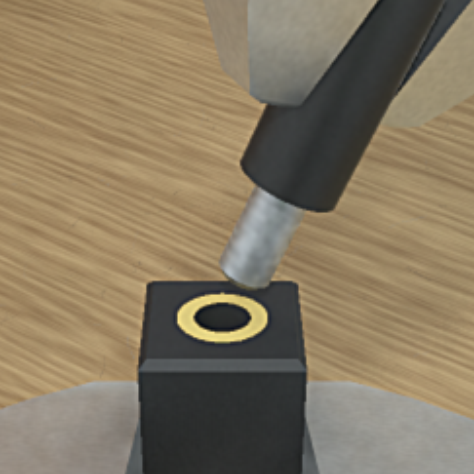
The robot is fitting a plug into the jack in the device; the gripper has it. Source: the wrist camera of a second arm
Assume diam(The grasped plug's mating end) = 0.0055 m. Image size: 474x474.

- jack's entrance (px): (222, 317)
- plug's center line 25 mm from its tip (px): (356, 46)
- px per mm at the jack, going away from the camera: 5.3
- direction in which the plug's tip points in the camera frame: [-0.40, 0.76, 0.51]
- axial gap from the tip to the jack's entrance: 2.7 mm
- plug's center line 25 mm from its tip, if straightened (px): (243, 25)
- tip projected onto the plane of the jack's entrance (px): (240, 302)
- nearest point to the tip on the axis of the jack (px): (222, 293)
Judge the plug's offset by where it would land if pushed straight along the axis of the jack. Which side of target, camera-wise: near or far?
Far.
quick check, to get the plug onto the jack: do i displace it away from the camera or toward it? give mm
toward the camera, 2.9 mm
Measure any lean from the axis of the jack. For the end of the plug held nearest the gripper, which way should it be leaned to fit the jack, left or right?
left
